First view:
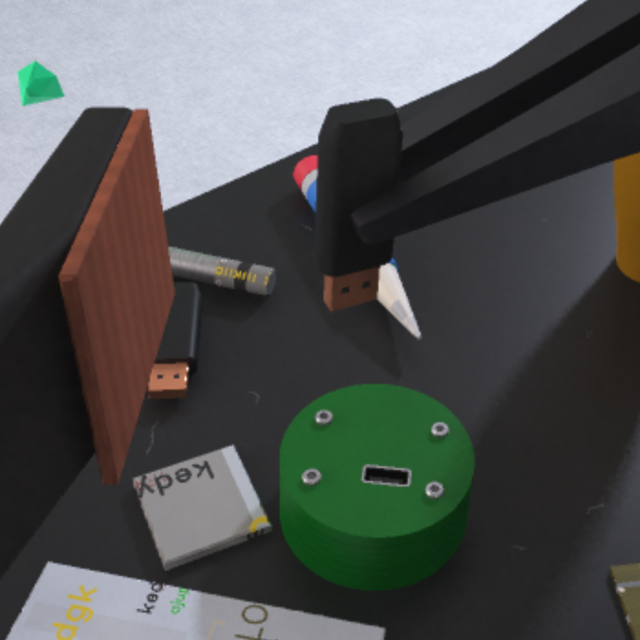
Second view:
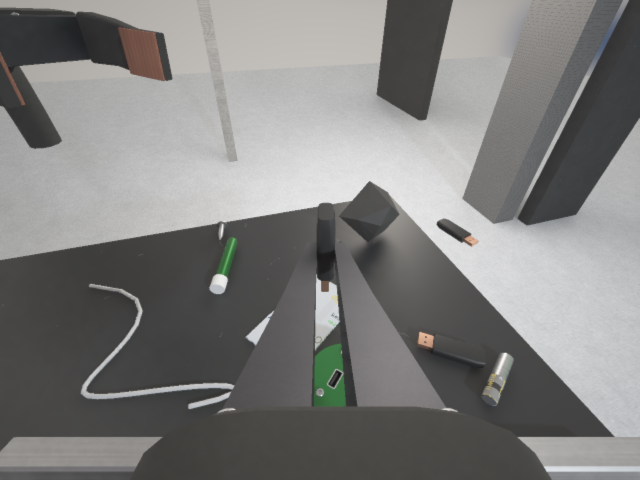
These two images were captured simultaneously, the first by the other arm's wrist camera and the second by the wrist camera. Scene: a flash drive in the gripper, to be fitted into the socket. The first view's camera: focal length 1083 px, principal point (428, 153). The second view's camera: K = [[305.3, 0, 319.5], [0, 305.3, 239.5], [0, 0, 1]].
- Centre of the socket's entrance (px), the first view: (386, 475)
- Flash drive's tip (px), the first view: (350, 300)
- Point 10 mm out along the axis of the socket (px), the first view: (388, 452)
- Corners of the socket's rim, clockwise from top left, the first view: (365, 466), (409, 471), (407, 485), (363, 480)
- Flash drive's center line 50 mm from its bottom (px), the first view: (362, 118)
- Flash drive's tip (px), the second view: (324, 284)
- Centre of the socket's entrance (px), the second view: (335, 378)
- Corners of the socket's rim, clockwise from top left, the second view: (336, 369), (342, 373), (334, 388), (327, 384)
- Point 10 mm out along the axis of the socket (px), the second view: (335, 371)
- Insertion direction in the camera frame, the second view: [-0.01, 0.77, 0.64]
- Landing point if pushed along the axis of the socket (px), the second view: (323, 355)
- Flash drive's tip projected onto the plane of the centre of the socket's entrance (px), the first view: (342, 518)

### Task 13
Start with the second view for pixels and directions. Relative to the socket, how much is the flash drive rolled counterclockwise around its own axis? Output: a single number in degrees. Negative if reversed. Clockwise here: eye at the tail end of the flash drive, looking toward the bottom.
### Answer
32

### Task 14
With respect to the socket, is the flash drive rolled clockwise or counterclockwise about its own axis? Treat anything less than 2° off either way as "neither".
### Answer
Counterclockwise

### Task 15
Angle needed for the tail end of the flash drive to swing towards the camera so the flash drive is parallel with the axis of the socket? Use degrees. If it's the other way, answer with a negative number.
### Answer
-1

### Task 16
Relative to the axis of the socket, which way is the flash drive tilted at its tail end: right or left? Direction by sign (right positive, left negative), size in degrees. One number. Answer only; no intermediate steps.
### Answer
0

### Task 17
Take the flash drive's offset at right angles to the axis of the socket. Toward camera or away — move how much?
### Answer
16.8 mm toward the camera.

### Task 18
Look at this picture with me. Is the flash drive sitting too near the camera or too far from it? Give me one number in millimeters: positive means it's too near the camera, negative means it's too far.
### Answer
-16.8 mm

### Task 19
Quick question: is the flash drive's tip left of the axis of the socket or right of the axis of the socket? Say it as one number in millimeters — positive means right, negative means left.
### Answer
-9.5

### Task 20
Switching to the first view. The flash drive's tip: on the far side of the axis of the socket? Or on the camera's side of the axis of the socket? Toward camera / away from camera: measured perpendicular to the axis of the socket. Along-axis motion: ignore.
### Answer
Camera's side

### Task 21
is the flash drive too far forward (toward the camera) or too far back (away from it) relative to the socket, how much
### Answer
too far forward, 15.4 mm
